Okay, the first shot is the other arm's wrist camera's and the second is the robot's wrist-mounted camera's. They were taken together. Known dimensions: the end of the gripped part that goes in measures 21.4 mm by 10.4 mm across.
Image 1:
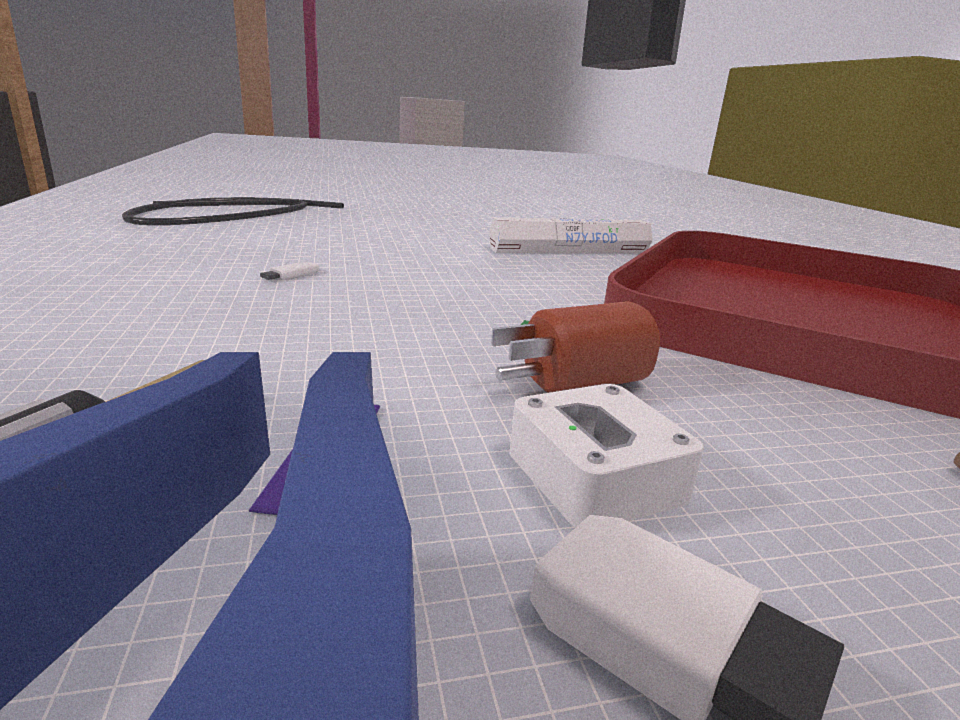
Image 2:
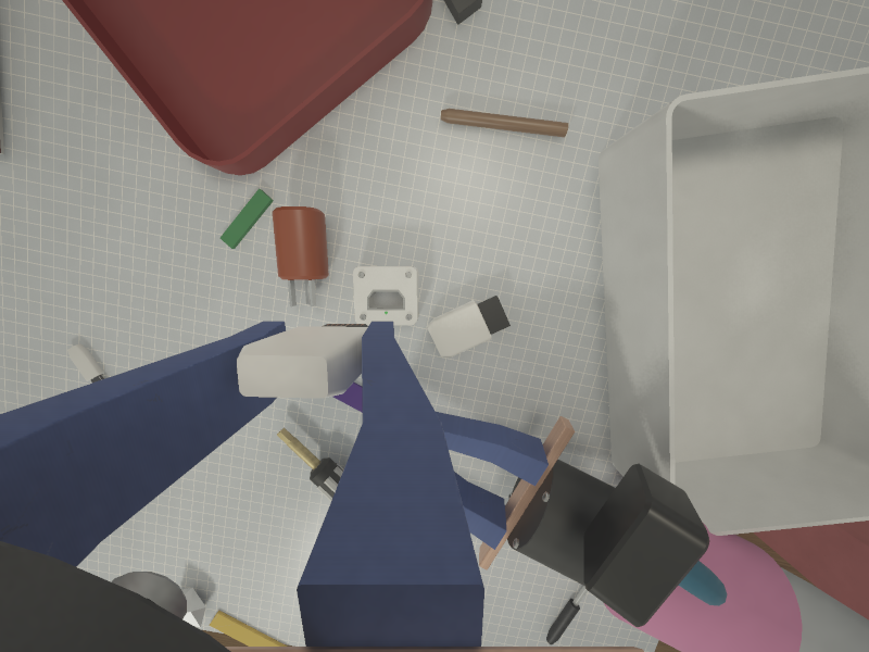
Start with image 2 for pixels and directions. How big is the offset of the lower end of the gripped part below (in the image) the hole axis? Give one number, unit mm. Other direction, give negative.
+6
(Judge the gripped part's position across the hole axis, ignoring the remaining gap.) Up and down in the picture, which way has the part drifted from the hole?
Down
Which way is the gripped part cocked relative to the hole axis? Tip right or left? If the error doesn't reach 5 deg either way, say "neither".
neither
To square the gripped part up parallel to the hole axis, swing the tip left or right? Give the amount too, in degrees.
3 deg left
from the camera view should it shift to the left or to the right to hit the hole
to the right
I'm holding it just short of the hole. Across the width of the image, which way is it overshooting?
To the left.
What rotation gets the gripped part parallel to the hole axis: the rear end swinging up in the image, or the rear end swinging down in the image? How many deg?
1 deg down
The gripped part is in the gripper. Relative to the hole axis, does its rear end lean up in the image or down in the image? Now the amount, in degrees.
1 deg up
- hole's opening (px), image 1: [598, 423]
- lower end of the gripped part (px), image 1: [631, 64]
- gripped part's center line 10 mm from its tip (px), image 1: [638, 9]
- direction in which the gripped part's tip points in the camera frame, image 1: [-0.06, 0.94, 0.35]
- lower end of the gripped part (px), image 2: [347, 336]
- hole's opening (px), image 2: [385, 299]
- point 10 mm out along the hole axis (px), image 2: [383, 301]
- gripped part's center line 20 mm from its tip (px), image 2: [328, 348]
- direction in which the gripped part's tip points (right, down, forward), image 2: [0.06, -0.16, 0.98]
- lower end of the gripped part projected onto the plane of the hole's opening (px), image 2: [383, 308]
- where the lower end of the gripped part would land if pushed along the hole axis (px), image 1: [576, 423]
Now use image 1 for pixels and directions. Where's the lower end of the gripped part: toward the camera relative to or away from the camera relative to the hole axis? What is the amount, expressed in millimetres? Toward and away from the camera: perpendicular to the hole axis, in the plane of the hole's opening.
2 mm toward
